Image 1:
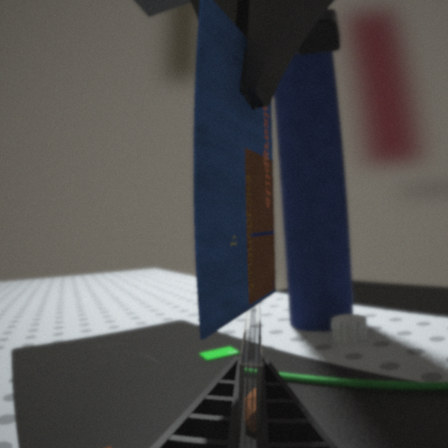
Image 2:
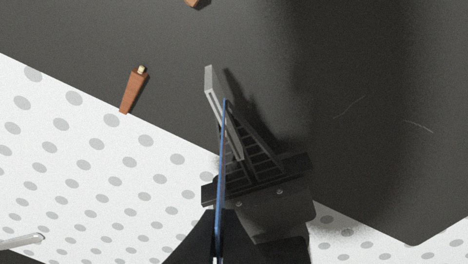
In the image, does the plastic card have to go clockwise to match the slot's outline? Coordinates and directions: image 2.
No.
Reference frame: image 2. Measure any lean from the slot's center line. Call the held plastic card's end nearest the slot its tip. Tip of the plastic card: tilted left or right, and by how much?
Right by 4.6°
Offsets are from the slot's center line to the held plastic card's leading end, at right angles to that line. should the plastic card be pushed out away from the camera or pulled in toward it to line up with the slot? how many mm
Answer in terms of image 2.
pulled in toward the camera, 2.1 mm
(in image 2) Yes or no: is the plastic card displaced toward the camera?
No
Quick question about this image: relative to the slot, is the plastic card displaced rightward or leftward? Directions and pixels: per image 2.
It's displaced leftward.
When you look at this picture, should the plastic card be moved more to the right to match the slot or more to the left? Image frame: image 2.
right
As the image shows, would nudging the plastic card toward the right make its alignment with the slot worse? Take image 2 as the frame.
No
